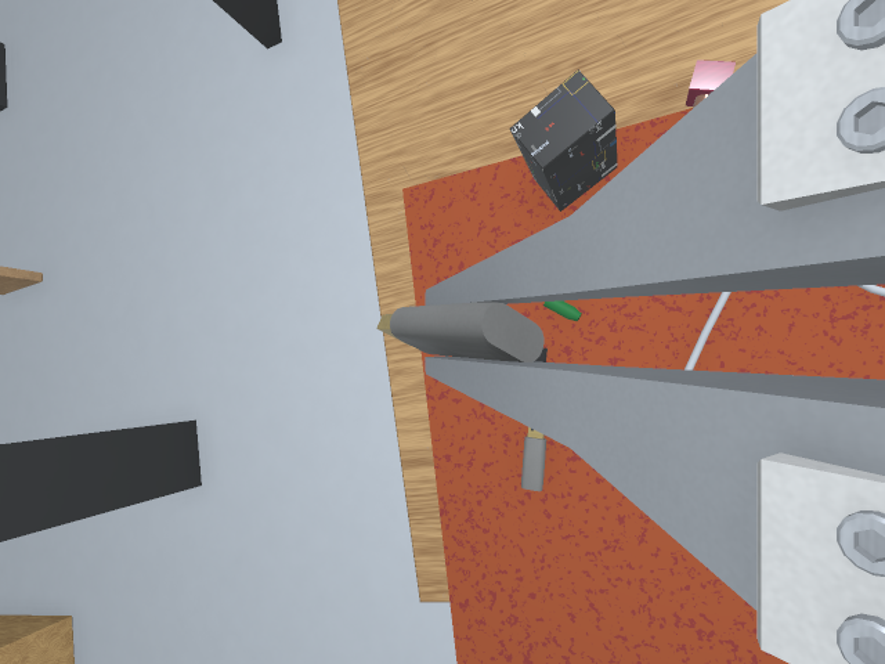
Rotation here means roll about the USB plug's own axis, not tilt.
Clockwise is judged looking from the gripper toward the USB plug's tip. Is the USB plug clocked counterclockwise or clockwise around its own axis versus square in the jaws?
Clockwise
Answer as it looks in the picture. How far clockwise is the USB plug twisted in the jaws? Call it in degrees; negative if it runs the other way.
25
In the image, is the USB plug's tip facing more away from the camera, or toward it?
Away
